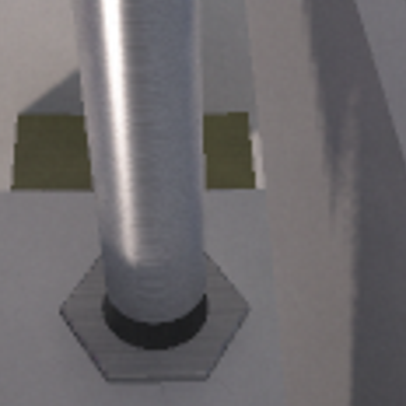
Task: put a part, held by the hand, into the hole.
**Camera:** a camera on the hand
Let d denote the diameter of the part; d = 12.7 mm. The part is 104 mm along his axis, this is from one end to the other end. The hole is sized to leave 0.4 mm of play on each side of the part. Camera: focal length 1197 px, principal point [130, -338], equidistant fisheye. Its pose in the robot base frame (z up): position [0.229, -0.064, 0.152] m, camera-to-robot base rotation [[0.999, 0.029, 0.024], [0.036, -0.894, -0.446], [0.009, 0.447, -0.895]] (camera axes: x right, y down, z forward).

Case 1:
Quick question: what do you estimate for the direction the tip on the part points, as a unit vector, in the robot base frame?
[0.09, -1.00, 0.00]

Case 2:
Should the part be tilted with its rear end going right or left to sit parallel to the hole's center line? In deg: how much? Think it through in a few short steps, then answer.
Tip at [155, 282]
30 mm back along its center line: [145, 133]
If it were straight, that would be at [159, 133]
The difference has a component of 13.7 px left
At about 9.15 px/mm, that's 13.7 / 9.15 = 1.5 mm
Its rear end leans asin(1.5 / 30) = 3° that way, so its tip points right
=> 3° right

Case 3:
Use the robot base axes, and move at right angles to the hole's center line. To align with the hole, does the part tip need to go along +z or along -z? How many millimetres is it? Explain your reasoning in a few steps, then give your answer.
Move right ≈ 0.0 mm, along [1.00, 0.04, 0.04]
Move farther from the camera ≈ -1.8 mm, along [0.04, 0.00, -1.00]
z: 0.0 × 0.04 + -1.8 × -1.0 = 1.8 mm
=> 1.8 mm +z

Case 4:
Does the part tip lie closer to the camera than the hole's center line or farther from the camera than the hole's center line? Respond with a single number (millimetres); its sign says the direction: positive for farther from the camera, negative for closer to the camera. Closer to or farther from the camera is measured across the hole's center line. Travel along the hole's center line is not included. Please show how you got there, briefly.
Tip at [155, 282], hole at [155, 306]
Gap along the axis ≈ 3.2 mm
Pushed straight in, it lands at [155, 295]
Its miss has a component of 11.4 px farther from the camera
Scale that way ≈ 6.27 px/mm
Offset = 11.4 / 6.27 = 1.8 mm
=> 1.8
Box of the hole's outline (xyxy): [102, 265, 208, 349]
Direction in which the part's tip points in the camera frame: [0.05, 0.89, 0.45]
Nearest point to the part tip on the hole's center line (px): [155, 293]
